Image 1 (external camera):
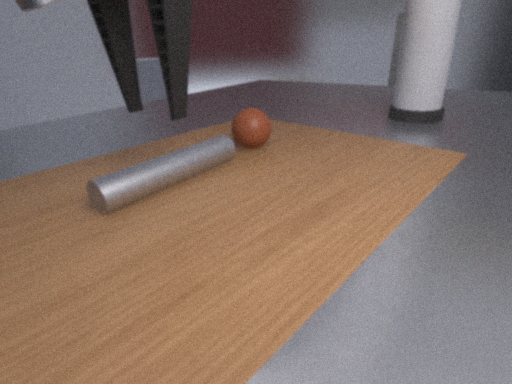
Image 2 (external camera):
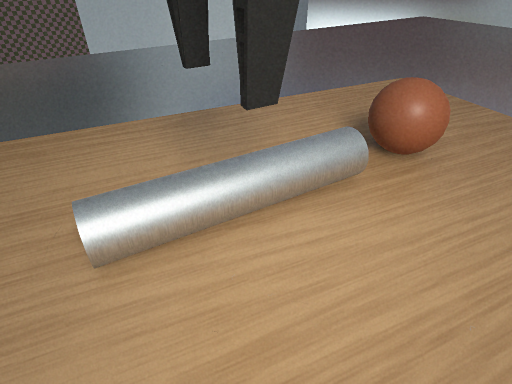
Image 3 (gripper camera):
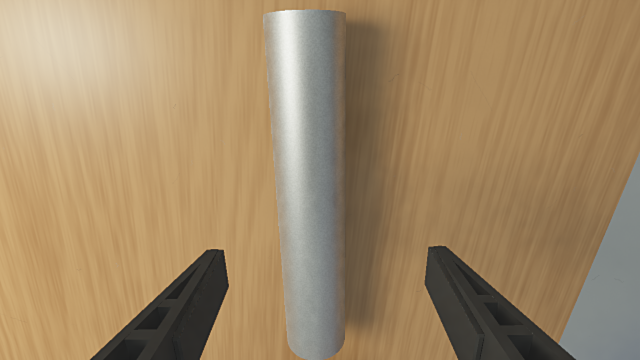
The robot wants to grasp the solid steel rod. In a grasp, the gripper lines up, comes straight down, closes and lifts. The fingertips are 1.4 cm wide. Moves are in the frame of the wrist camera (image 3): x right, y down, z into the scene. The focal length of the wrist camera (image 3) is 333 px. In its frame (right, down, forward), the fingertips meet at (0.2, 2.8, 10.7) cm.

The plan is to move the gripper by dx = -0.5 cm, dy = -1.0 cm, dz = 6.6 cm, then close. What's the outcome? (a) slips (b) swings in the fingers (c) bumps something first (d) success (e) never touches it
d

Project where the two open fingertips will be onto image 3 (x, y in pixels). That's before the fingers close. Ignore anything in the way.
(252, 214) and (374, 212)

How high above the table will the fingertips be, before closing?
0.8 cm
